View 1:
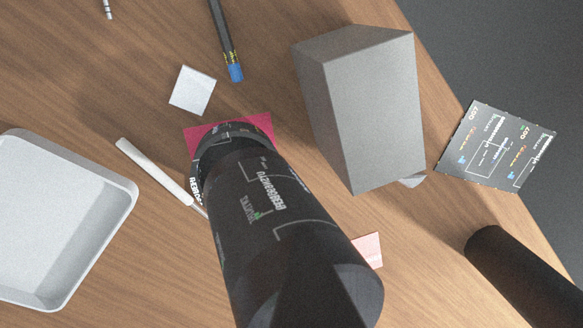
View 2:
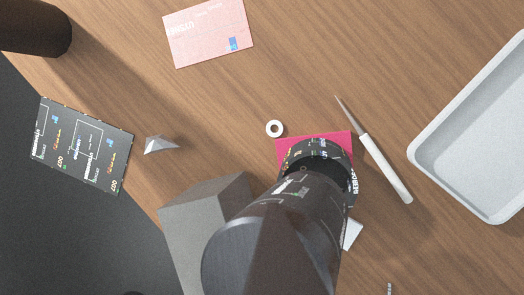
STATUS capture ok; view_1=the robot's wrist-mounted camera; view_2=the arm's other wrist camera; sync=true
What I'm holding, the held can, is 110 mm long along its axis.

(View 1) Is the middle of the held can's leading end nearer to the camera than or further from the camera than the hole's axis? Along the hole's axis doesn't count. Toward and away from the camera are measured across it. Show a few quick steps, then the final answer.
View 1: leading end at [249, 187], hole at [238, 176]
View 2: leading end at [308, 208], hole at [316, 189]
Let g be the gap along the axis, d the offset away from view 1's camera, and s the offset to the right in view 1
s ≈ 6.4 mm
In view 1 it looks 8.1 mm out along the axis: 0.33 g + 0.94 d - 0.04 s = 8.1
In view 2 it looks 14.9 mm out along the axis: 0.42 g - 0.91 d + 0.03 s = 14.9
Solving: g = 30.8 mm, d = -1.9 mm
=> Nearer
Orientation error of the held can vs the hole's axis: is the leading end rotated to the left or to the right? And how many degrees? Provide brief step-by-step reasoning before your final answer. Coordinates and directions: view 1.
Leading end at [249, 187]
50 mm back along its center line: [272, 233]
If it were straight, that would be at [256, 222]
The difference has a component of 14.7 px to the right
At about 1.91 px/mm, that's 14.7 / 1.91 = 7.7 mm
Its rear end leans asin(7.7 / 50) = 9° that way, so its leading end points to the left
=> Left, 9 degrees
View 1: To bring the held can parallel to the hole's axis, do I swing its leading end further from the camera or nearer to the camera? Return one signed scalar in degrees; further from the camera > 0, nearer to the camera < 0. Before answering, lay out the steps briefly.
Leading end at [249, 187]
50 mm back along its center line: [272, 233]
If it were straight, that would be at [256, 222]
The difference has a component of 15.8 px further from the camera
At about 1.69 px/mm, that's 15.8 / 1.69 = 9.3 mm
Its rear end leans asin(9.3 / 50) = 11° that way, so its leading end points nearer to the camera
=> 11
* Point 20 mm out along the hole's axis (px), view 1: [239, 186]
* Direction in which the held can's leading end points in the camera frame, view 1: [-0.36, -0.44, 0.82]
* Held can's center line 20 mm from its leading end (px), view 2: [303, 216]
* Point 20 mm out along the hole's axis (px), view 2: [316, 199]
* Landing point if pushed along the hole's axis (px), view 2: [308, 191]
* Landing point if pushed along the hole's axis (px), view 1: [246, 173]
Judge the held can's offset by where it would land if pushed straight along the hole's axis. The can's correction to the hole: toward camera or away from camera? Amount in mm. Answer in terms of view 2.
Toward camera, 2.4 mm.
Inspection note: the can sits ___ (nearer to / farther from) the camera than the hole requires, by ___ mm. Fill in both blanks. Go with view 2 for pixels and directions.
Farther from, 2.4 mm
